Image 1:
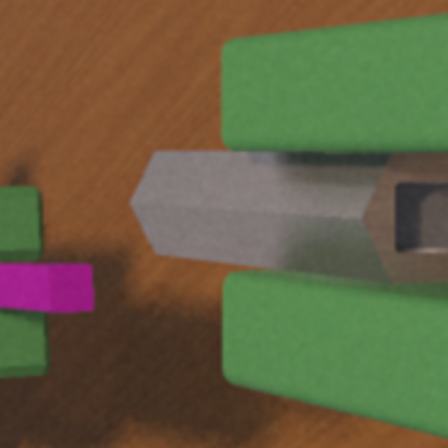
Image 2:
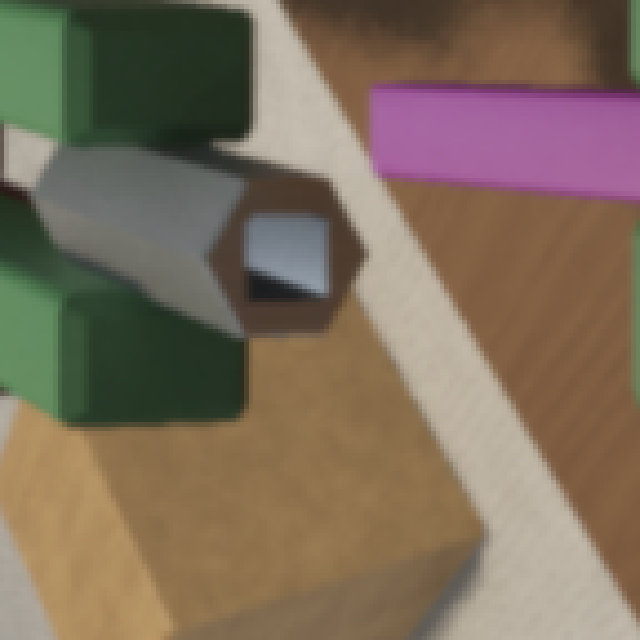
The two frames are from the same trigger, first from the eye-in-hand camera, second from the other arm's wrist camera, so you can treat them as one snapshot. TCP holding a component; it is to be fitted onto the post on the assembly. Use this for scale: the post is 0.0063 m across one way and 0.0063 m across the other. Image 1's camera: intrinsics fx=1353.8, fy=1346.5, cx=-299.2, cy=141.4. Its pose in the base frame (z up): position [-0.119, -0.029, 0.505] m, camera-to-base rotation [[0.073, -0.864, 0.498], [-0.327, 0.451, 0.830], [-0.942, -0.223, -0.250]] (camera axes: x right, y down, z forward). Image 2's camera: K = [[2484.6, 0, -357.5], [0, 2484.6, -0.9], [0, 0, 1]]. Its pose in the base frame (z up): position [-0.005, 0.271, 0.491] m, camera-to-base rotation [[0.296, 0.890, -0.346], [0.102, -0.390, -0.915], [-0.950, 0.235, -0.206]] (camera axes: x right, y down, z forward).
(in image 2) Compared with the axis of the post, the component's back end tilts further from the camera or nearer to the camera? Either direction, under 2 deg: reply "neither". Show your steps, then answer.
Leading end at (287, 258)
30 mm back along its center line: (133, 203)
If it were straight, that would be at (113, 229)
The difference has a component of 16.8 px further from the camera
At about 10.18 px/mm, that's 16.8 / 10.18 = 1.7 mm
Its back end leans asin(1.7 / 30) = 3° that way, so its leading end points nearer to the camera
=> Further

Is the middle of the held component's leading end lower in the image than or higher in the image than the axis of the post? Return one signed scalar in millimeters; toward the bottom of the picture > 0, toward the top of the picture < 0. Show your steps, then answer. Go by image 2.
Leading end at (287, 258), post at (412, 129)
Gap along the axis ≈ 22.4 mm
Pushed straight on, it lands at (454, 287)
Its miss has a component of 151.7 px toward the bottom of the picture
Scale that way ≈ 14.52 px/mm
Offset = 151.7 / 14.52 = 10.4 mm
=> +10.4

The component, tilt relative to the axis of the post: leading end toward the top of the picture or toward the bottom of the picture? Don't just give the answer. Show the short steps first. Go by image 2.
Leading end at (287, 258)
30 mm back along its center line: (133, 203)
If it were straight, that would be at (113, 229)
The difference has a component of 27.7 px toward the top of the picture
At about 11.19 px/mm, that's 27.7 / 11.19 = 2.5 mm
Its back end leans asin(2.5 / 30) = 5° that way, so its leading end points toward the bottom of the picture
=> Down

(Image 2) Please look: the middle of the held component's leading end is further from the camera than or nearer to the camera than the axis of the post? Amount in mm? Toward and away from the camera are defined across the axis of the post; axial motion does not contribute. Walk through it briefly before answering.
Image 2: leading end at (287, 258), post at (412, 129)
Image 1: leading end at (179, 202), post at (71, 288)
Let g be the gap along the axis, d the offset away from image 2's camera, and s the offset downward in image 2
s ≈ 10.4 mm
In image 2 it looks 8.8 mm out along the axis: 0.54 g - 0.84 d + 0.05 s = 8.8
In image 1 it looks 12.3 mm out along the axis: 0.46 g + 0.87 d - 0.19 s = 12.3
Solving: g = 22.4 mm, d = 4.6 mm
=> Further, 4.6 mm
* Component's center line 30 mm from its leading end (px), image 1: (365, 213)
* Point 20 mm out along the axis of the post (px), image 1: (150, 292)
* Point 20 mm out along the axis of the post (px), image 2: (264, 119)
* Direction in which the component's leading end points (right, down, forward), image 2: [0.20, 0.06, -0.98]
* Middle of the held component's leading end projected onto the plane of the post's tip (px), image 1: (88, 207)

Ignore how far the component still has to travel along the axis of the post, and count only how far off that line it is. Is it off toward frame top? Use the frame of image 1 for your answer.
Yes

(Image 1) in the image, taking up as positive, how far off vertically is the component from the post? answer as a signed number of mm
+11.0 mm
